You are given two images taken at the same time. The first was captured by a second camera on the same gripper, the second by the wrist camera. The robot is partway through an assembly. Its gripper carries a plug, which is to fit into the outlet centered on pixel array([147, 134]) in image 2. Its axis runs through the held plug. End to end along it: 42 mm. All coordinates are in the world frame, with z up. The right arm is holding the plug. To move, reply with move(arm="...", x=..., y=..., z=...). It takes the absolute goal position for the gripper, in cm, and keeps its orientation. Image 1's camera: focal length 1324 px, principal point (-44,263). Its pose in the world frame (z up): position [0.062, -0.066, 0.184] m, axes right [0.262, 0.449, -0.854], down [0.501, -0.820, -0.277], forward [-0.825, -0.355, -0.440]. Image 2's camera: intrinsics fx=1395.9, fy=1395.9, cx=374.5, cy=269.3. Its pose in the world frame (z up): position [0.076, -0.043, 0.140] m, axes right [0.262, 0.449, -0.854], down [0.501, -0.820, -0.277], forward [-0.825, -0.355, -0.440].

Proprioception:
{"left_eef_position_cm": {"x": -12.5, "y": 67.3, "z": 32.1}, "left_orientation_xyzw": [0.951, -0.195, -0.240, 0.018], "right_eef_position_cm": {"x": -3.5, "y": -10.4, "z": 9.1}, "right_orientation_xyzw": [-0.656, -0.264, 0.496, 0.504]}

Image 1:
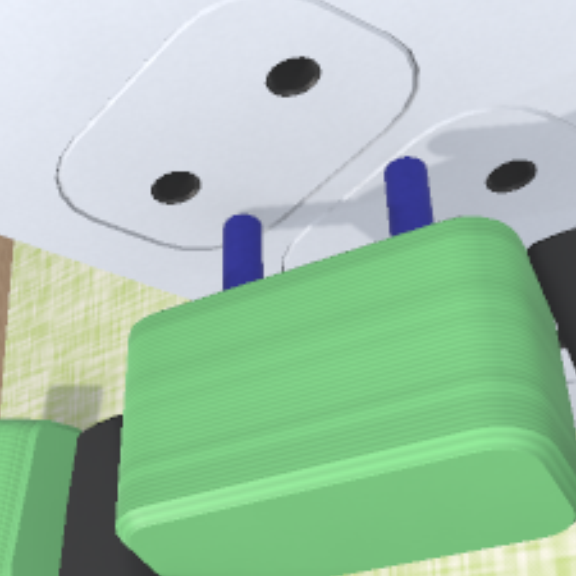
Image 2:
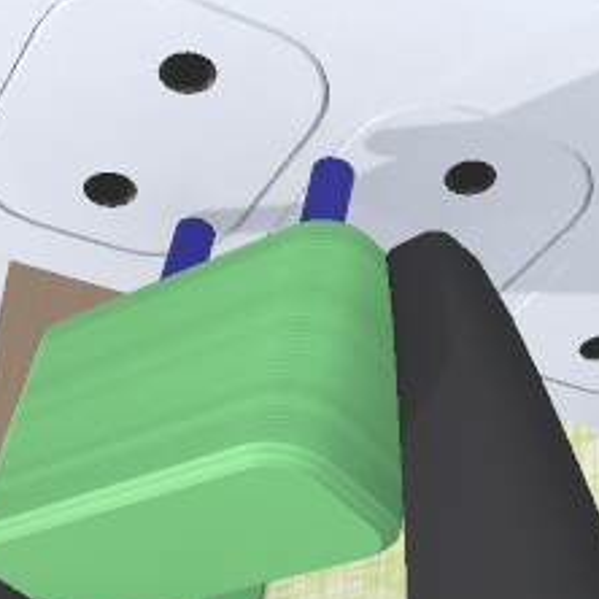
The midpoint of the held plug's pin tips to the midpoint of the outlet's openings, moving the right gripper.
move(arm="right", x=-3.6, y=-10.2, z=10.5)
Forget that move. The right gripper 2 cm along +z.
move(arm="right", x=-3.5, y=-10.4, z=11.1)
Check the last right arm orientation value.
[-0.656, -0.264, 0.496, 0.504]
